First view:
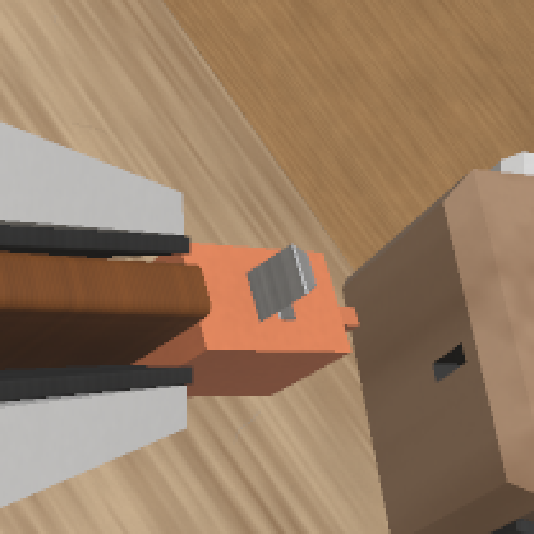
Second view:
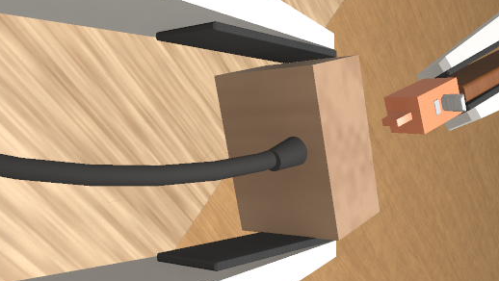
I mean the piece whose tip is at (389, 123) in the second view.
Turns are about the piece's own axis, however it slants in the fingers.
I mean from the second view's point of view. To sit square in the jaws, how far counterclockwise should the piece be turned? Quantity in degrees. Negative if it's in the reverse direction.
22

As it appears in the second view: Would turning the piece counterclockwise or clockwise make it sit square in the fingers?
Counterclockwise

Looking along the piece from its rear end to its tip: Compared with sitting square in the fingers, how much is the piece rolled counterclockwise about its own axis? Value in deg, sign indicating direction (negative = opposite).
22
